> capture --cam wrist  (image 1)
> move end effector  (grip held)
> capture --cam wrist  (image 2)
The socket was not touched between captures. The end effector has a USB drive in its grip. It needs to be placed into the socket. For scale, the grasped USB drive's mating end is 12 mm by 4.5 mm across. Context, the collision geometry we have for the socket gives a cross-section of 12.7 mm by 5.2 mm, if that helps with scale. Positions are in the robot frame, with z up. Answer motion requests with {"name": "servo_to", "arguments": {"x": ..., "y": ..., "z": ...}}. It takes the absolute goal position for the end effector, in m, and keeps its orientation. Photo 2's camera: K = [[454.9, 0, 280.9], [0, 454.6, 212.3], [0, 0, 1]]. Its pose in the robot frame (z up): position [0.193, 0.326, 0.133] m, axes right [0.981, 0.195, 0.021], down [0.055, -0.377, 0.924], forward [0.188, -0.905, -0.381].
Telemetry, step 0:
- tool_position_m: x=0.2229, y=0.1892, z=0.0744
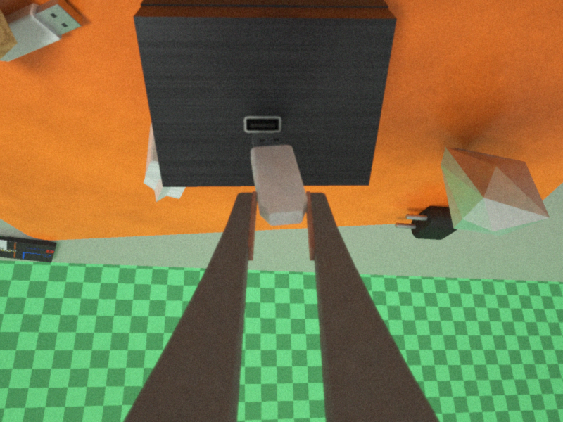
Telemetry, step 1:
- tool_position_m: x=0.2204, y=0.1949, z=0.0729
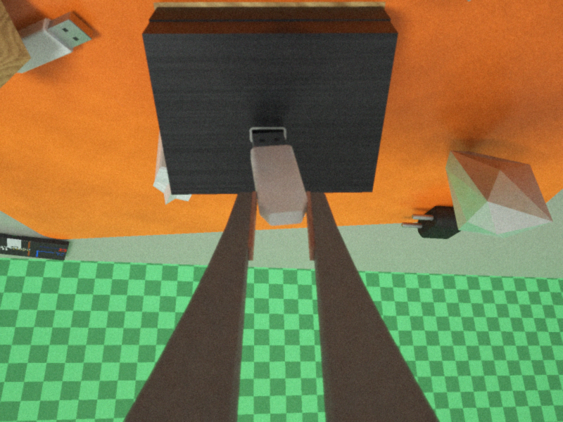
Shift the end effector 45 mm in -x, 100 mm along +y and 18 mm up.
{"name": "servo_to", "arguments": {"x": 0.1754, "y": 0.2949, "z": 0.0909}}
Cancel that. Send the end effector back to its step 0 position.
{"name": "servo_to", "arguments": {"x": 0.2229, "y": 0.1892, "z": 0.0744}}
